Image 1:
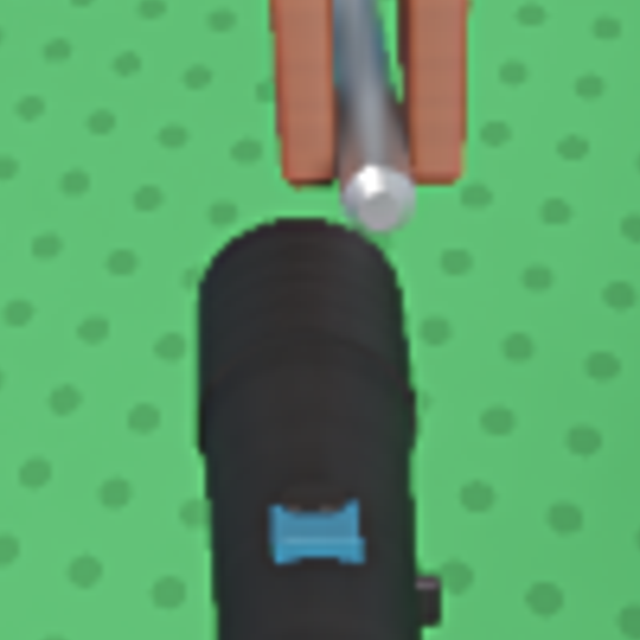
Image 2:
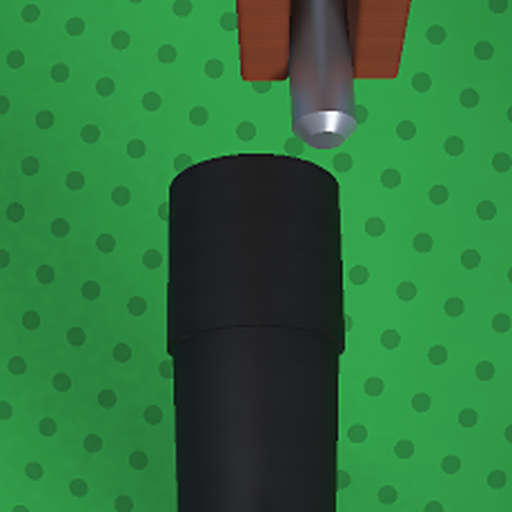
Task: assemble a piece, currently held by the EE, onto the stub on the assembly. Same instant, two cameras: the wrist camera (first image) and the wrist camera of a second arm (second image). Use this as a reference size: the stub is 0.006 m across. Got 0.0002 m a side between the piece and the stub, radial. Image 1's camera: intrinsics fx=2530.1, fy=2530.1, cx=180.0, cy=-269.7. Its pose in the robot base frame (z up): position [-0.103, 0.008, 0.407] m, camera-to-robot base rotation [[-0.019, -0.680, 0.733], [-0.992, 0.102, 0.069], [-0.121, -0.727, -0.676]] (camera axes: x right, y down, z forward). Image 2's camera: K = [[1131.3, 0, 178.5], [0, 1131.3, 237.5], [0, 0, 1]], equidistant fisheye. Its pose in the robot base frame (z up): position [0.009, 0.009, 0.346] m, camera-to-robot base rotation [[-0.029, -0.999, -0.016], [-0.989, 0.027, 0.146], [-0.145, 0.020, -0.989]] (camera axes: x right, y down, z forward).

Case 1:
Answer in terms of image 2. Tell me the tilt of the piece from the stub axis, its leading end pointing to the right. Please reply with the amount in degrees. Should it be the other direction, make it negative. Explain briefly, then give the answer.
Leading end at [254, 188]
30 mm back along its center line: [256, 502]
If it were straight, that would be at [262, 499]
The difference has a component of 6.6 px to the left
At about 11.47 px/mm, that's 6.6 / 11.47 = 0.6 mm
Its rear end leans asin(0.6 / 30) = 1° that way, so its leading end points to the right
Answer: 1

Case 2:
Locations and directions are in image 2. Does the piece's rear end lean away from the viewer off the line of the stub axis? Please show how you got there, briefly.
If it were straight, the piece would be seen about 63° from end-on
It's seen about 66° from end-on
Its rear end leans 66 - 63 = 3° away from the viewer, so its leading end points toward the viewer
Answer: Yes

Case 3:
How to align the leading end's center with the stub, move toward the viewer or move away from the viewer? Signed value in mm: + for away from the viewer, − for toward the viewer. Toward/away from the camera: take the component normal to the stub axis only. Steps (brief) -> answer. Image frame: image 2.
Image 2: leading end at [254, 188], stub at [325, 140]
Image 1: leading end at [299, 303], stub at [380, 211]
Let g be the gap along the axis, d the offset away from image 2's camera, and s the offset to the right in image 2
s ≈ -6.9 mm
In image 2 it looks 4.1 mm out along the axis: 0.87 g + 0.49 d + 0.02 s = 4.1
In image 1 it looks 6.2 mm out along the axis: 0.48 g + 0.88 d + 0.07 s = 6.2
Solving: g = 0.9 mm, d = 7.1 mm
Answer: -7.1

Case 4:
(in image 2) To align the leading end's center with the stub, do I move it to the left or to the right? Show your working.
Leading end at [254, 188], stub at [325, 140]
Gap along the axis ≈ 0.9 mm
Pushed straight on, it lands at [253, 180]
Its miss has a component of 73.6 px to the left
Scale that way ≈ 10.71 px/mm
Offset = 73.6 / 10.71 = 6.9 mm
Answer: Right
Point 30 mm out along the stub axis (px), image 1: [414, 426]
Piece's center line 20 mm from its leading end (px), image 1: [308, 462]
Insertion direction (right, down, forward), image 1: [0.00, -0.30, 0.95]
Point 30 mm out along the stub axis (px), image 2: [344, 468]
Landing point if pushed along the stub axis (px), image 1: [299, 298]

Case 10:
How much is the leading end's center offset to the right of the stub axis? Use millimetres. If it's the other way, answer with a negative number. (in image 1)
-7.2

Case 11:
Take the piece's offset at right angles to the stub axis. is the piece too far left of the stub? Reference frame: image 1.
yes
